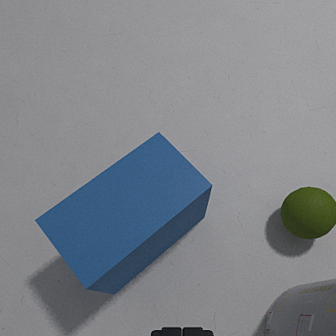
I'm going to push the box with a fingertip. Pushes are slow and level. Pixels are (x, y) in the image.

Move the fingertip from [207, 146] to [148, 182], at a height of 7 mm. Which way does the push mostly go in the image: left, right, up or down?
left

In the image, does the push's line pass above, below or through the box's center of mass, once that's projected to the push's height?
Above it

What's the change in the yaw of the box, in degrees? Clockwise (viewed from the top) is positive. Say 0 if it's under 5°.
-23
